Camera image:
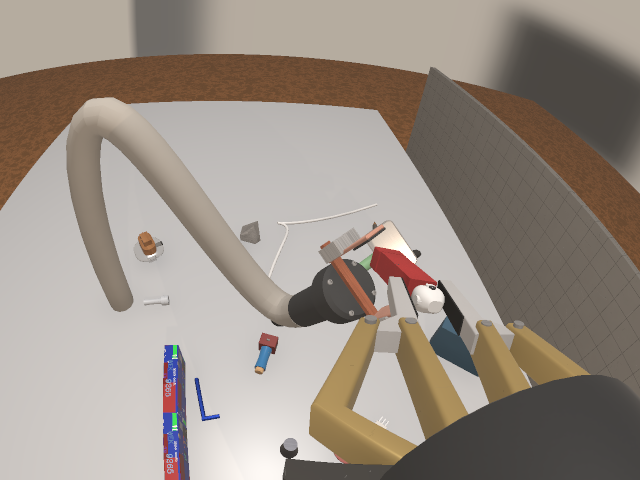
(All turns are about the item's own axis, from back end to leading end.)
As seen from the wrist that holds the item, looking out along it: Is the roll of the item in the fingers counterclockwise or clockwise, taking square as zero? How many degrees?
10 degrees clockwise
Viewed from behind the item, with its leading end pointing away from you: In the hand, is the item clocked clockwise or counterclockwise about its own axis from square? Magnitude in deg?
10 degrees clockwise
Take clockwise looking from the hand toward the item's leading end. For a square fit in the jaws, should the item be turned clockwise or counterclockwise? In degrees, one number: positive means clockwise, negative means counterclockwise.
-10
